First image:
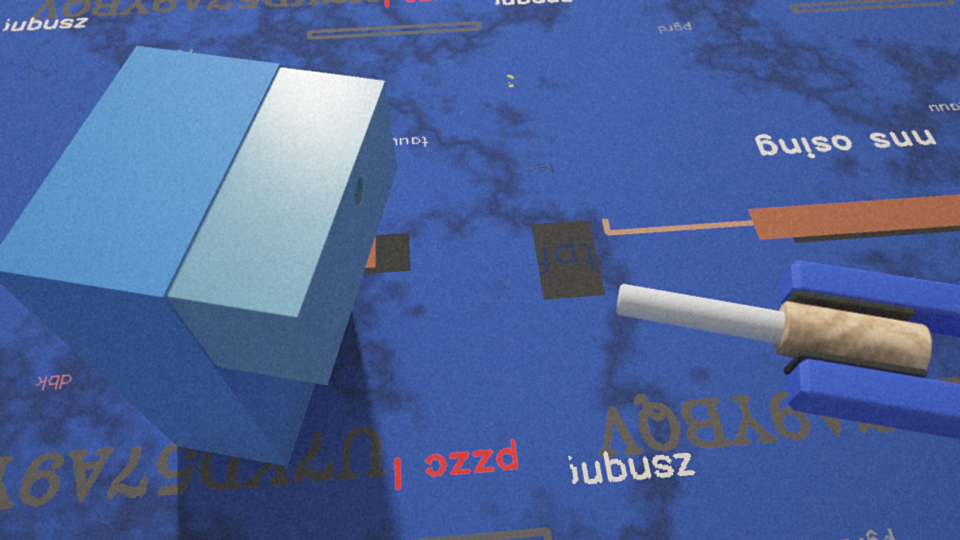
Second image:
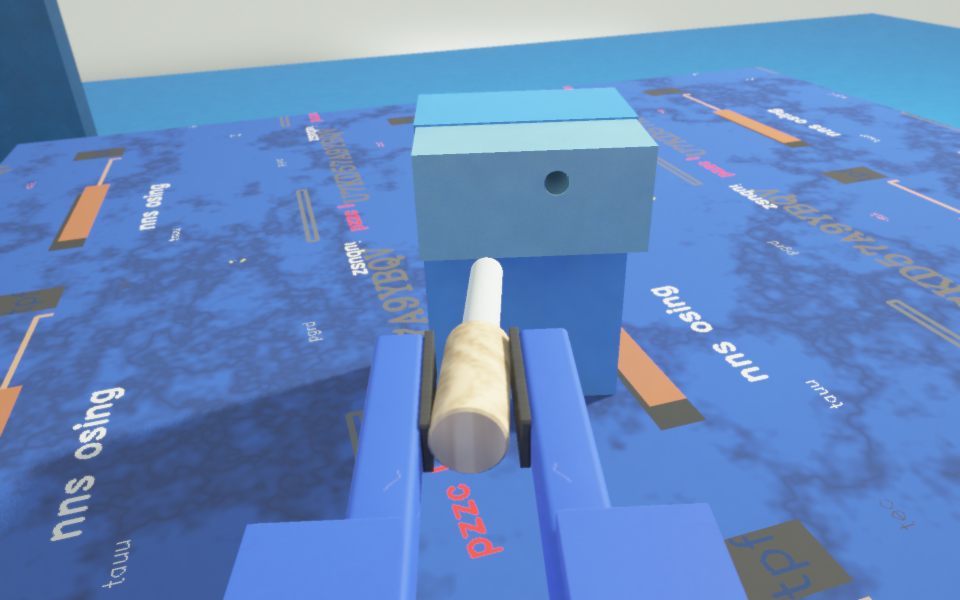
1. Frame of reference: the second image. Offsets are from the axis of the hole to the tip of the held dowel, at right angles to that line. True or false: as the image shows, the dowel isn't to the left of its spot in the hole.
False
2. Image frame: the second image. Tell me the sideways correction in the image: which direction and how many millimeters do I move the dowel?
Right, 25 mm
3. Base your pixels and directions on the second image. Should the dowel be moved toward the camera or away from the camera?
away from the camera
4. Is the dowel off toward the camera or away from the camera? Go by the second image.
toward the camera
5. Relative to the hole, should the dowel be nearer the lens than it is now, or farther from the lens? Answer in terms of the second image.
Farther
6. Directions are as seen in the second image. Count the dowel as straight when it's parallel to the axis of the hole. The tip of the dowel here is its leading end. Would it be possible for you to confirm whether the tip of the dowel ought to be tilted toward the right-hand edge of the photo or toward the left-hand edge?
It ought to be tilted toward the left-hand edge.
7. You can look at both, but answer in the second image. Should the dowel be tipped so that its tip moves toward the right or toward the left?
Its tip should move toward the left.
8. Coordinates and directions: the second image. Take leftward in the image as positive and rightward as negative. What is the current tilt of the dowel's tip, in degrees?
-4°
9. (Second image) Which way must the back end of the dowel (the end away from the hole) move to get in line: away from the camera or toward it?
Away from the camera
